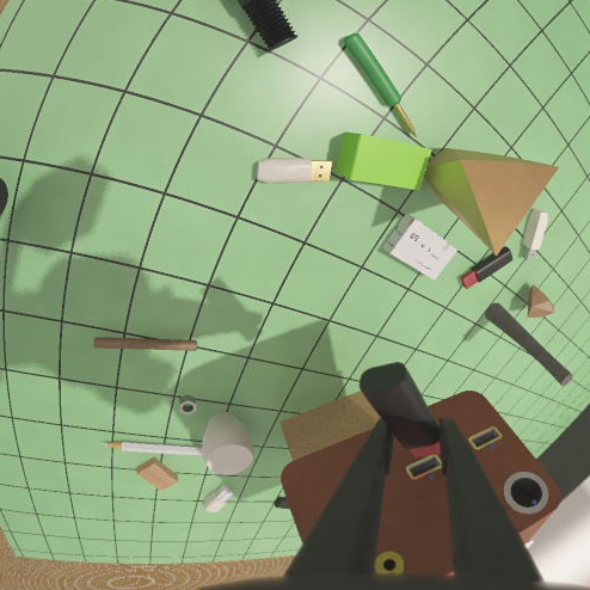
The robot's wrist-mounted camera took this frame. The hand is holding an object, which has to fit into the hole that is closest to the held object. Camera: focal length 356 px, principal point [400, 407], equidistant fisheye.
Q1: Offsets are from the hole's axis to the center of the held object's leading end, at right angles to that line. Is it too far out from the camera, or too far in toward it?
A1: Too far out from the camera, 2.8 mm.
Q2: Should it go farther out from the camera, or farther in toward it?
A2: Farther in toward the camera, 2.8 mm.
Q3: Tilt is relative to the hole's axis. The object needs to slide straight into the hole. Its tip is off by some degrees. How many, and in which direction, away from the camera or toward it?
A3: 7 degrees, away from the camera.
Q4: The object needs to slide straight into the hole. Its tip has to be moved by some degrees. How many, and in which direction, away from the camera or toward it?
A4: 7 degrees, toward the camera.
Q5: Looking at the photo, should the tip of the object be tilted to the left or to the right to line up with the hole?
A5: To the left.
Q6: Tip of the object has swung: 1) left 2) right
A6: 2
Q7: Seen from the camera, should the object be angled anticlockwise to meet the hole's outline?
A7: Yes
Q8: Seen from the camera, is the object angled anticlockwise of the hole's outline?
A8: No
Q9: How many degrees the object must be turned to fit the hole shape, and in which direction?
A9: 29° counterclockwise
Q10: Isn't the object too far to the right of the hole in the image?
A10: Yes
